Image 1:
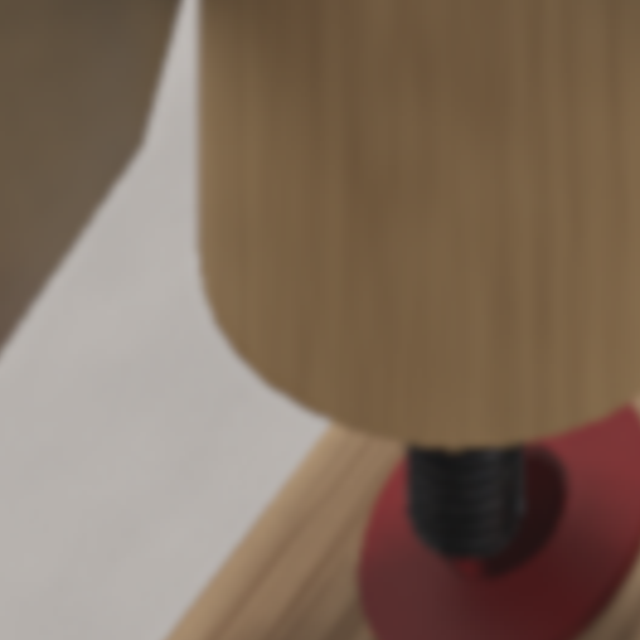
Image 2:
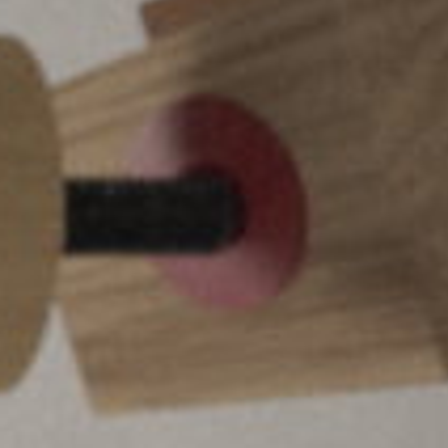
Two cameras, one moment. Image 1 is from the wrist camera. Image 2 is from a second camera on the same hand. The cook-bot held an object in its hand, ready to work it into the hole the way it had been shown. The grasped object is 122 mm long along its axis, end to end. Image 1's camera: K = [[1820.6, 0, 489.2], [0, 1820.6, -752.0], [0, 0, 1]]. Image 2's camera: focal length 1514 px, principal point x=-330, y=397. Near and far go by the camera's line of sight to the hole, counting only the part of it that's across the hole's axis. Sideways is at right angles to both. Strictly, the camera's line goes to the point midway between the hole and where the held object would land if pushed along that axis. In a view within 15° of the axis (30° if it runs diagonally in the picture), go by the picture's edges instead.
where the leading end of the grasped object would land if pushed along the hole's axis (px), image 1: x=475, y=530
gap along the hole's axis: 1.7 mm
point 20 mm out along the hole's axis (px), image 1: x=376, y=274

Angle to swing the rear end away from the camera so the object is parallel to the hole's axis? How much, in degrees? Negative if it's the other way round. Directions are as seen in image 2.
-15

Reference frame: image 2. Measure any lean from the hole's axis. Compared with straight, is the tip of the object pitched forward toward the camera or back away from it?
The tip is pitched forward toward the camera.
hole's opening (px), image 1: x=503, y=509
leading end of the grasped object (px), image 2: x=213, y=217

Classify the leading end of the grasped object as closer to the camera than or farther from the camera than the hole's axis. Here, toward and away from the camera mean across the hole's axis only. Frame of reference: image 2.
closer

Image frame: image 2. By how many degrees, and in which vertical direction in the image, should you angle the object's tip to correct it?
19° up

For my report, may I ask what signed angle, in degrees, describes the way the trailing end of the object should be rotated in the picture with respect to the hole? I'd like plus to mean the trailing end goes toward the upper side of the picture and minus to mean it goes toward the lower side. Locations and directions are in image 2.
-19°
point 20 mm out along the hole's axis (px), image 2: x=52, y=264
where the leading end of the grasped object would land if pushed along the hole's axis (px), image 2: x=225, y=212
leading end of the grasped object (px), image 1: x=464, y=511
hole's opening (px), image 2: x=207, y=206
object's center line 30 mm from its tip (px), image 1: x=463, y=113

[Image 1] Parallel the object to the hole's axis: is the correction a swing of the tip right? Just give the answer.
yes

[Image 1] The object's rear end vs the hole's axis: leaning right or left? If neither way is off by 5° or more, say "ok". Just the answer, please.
right
